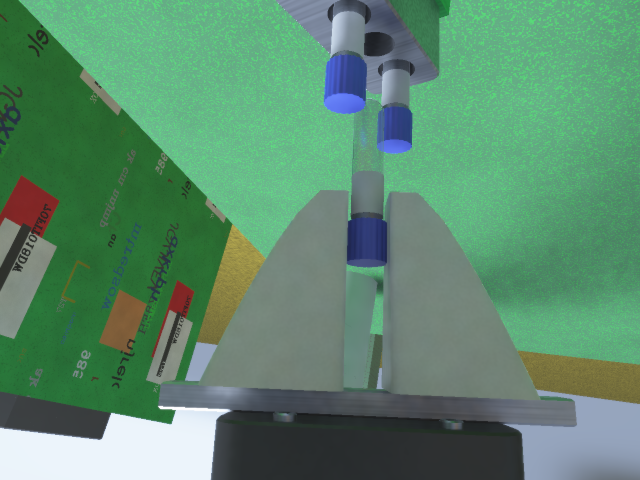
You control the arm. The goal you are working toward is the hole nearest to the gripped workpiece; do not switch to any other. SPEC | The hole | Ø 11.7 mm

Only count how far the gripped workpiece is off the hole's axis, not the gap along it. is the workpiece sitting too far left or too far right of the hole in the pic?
too far left

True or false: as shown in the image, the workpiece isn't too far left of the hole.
False

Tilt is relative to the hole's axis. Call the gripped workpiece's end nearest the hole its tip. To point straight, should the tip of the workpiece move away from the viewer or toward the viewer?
toward

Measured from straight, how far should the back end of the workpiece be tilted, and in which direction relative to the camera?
2°, away from the camera

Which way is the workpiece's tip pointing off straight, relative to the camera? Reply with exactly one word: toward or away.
away

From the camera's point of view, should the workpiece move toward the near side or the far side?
Toward the far side.

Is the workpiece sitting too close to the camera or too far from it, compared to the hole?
Too close

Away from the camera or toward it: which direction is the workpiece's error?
Toward the camera.
